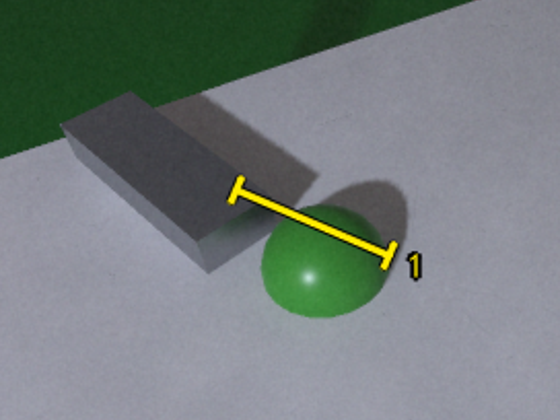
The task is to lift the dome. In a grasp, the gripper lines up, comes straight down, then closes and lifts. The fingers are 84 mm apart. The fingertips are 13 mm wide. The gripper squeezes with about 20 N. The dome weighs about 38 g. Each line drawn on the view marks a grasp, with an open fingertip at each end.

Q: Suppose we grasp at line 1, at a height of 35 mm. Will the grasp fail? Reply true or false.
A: true
